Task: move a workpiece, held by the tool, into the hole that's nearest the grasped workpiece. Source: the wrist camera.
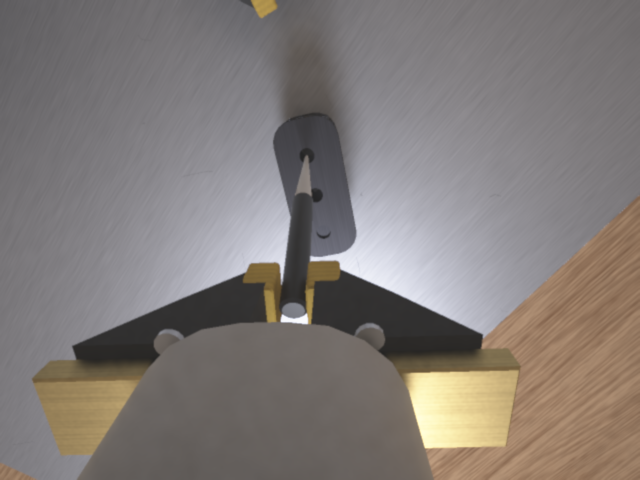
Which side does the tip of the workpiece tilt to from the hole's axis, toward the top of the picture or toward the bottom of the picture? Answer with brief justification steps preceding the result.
Tip at (306, 156)
50 mm back along its center line: (302, 208)
If it were straight, that would be at (301, 177)
The difference has a component of 32.0 px toward the bottom of the picture
At about 2.5 px/mm, that's 32.0 / 2.5 = 12.8 mm
Its back end leans asin(12.8 / 50) = 15° that way, so its tip points toward the top of the picture
Final answer: Up
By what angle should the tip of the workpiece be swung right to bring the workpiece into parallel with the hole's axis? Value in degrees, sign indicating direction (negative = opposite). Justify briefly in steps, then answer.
Tip at (306, 156)
50 mm back along its center line: (302, 208)
If it were straight, that would be at (301, 177)
The difference has a component of 0.5 px right
At about 2.56 px/mm, that's 0.5 / 2.56 = 0.2 mm
Its back end leans asin(0.2 / 50) = 0° that way
Final answer: 0
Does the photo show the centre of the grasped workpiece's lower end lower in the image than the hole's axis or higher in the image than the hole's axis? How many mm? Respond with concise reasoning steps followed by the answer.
Tip at (306, 156), hole at (306, 155)
Gap along the axis ≈ 2.8 mm
Pushed straight in, it lands at (306, 156)
Its miss has a component of 0.3 px toward the bottom of the picture
Scale that way ≈ 1.98 px/mm
Offset = 0.3 / 1.98 = 0.2 mm
Final answer: 0.2 mm lower
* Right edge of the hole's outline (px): (314, 155)
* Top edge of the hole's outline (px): (306, 148)
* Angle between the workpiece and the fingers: 15°
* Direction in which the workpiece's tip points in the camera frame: [0.01, -0.59, 0.81]
